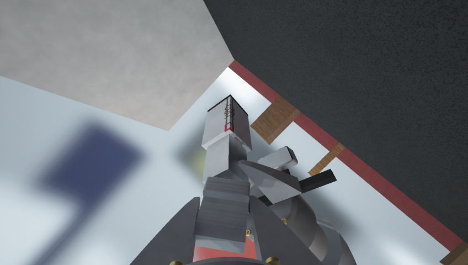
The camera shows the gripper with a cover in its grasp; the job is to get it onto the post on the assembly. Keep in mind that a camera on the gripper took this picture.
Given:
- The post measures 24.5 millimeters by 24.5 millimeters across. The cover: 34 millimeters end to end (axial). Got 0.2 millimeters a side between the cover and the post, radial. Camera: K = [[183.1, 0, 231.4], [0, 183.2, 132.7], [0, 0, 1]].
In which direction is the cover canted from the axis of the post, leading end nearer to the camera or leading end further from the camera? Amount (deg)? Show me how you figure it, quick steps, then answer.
If it were straight, the cover would be seen about 57° from end-on
It's seen about 56° from end-on
Its rear end leans 57 - 56 = 1° nearer to the camera, so its leading end points further from the camera
Answer: 1° further
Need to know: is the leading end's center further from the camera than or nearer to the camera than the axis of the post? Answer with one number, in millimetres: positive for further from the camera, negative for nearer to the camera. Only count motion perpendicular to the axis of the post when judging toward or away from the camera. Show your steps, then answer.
Leading end at (228, 191), post at (225, 184)
Gap along the axis ≈ 7.6 mm
Pushed straight on, it lands at (228, 182)
Its miss has a component of 1.4 px nearer to the camera
Scale that way ≈ 0.82 px/mm
Offset = 1.4 / 0.82 = 1.7 mm
Answer: -1.7
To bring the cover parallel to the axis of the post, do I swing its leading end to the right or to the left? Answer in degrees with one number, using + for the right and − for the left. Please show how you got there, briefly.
Leading end at (228, 191)
30 mm back along its center line: (219, 237)
If it were straight, that would be at (227, 238)
The difference has a component of 7.5 px to the left
At about 1.77 px/mm, that's 7.5 / 1.77 = 4.2 mm
Its rear end leans asin(4.2 / 30) = 8° that way, so its leading end points to the right
Answer: -8
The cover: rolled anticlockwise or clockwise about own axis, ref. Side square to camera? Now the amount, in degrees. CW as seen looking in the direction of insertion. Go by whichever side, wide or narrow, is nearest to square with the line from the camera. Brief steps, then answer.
Across its leading end, its midline runs from (208, 189) to (248, 194)
Square to the camera, that would run from (208, 187) to (248, 196)
So it's rolled about 6° anticlockwise
Answer: 6° anticlockwise
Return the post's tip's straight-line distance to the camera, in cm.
13.9 cm
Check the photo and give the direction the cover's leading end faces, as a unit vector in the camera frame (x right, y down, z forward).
[0.14, -0.60, 0.79]
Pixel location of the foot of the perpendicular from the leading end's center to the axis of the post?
(225, 193)
